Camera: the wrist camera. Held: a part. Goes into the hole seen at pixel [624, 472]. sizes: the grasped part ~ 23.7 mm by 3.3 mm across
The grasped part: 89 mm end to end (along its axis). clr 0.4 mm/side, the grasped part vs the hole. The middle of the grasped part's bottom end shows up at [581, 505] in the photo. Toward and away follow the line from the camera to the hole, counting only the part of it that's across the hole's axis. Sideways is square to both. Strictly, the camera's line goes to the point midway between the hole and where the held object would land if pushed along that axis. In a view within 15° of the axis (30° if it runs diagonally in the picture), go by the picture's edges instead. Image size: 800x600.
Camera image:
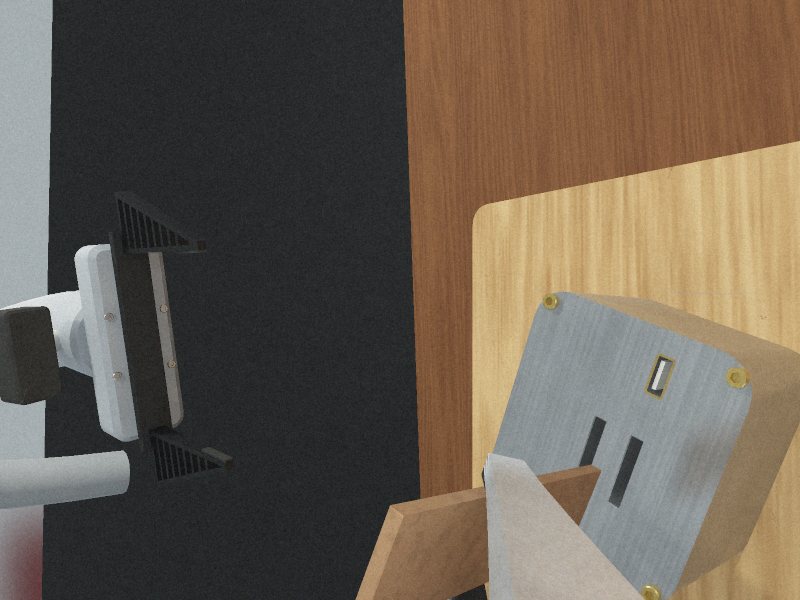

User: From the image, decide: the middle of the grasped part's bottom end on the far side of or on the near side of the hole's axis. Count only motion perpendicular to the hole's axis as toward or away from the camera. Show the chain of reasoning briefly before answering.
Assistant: Tip at [581, 505], hole at [624, 472]
Gap along the axis ≈ 33.1 mm
Pushed straight in, it lands at [638, 485]
Its miss has a component of 7.4 px to the near side
Scale that way ≈ 2.73 px/mm
Offset = 7.4 / 2.73 = 2.7 mm
So: Near side
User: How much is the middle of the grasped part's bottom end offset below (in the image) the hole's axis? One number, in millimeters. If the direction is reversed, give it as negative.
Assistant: 5.0
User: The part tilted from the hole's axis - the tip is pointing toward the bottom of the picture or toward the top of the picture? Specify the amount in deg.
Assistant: Down, 1°
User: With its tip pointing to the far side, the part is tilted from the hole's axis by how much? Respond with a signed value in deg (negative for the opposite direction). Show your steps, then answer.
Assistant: Tip at [581, 505]
50 mm back along its center line: [490, 534]
If it were straight, that would be at [460, 546]
The difference has a component of 28.8 px to the near side
At about 3.13 px/mm, that's 28.8 / 3.13 = 9.2 mm
Its rear end leans asin(9.2 / 50) = 11° that way, so its tip points to the far side
So: 11
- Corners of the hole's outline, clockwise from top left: [631, 435], [642, 442], [618, 508], [607, 501]
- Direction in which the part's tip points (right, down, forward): [0.63, 0.13, 0.77]
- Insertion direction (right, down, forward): [0.75, 0.03, 0.66]
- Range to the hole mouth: 21.6 cm
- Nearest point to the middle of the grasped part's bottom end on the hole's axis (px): [567, 489]
